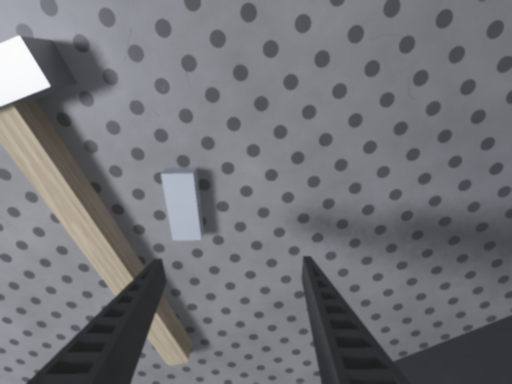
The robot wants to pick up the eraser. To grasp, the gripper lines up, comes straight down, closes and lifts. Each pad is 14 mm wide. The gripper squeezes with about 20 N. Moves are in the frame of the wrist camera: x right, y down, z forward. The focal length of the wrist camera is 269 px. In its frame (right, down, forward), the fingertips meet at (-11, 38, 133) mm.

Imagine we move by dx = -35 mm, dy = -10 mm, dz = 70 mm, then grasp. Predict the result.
It's held firmly, and lifts cleanly.

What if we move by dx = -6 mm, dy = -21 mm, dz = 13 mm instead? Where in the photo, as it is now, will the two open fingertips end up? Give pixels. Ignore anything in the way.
(162, 225) and (287, 222)

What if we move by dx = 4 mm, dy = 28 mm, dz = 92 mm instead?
(206, 271) and (287, 270)

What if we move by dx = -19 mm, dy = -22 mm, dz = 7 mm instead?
(132, 224) and (263, 222)

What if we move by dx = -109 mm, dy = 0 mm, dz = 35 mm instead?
(9, 253) and (117, 251)

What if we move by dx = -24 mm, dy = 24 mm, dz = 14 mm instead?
(129, 307) and (254, 305)

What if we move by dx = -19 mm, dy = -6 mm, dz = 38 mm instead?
(154, 243) and (261, 241)
